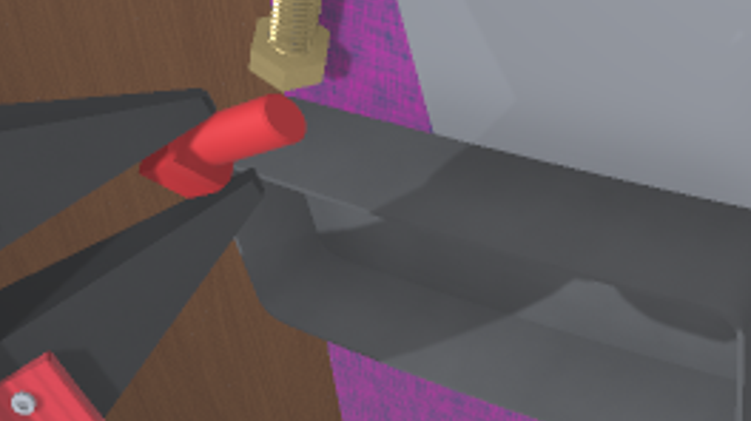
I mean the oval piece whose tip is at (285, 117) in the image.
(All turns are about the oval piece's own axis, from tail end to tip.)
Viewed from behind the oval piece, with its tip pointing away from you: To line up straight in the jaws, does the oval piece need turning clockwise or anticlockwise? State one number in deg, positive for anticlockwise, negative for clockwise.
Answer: +32
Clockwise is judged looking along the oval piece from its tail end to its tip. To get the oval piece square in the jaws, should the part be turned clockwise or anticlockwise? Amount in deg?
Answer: Anticlockwise, 32°
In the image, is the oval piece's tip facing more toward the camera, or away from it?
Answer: Toward
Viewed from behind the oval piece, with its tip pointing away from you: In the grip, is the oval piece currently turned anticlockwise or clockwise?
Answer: Clockwise
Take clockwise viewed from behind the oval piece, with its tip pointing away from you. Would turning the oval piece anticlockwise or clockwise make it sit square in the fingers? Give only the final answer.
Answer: Anticlockwise
